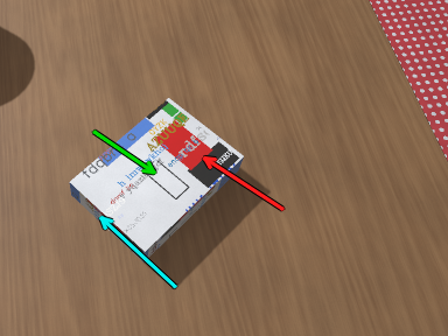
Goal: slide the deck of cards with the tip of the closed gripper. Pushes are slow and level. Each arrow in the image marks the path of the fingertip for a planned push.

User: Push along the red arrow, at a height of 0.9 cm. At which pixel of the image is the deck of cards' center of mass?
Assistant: (156, 176)

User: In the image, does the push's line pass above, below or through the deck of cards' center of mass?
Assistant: Above it

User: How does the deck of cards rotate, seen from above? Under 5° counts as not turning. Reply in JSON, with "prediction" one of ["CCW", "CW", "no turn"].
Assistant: {"prediction": "CCW"}
